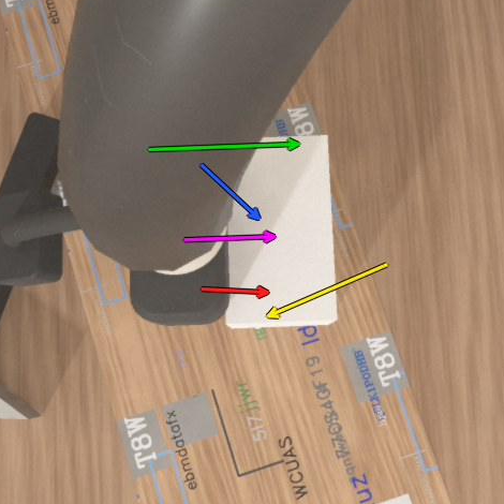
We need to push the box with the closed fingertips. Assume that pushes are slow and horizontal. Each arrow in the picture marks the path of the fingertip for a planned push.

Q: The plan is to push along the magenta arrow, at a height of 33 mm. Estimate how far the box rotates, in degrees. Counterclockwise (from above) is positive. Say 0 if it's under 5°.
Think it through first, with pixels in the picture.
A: The push goes from (185, 239) to (273, 236).
In the picture, it goes mostly right.
The center of mass is at (277, 236).
The push's line passes through the center of mass.
Pushing right, through the center of mass, slides it with almost no turn.
Answer: 0
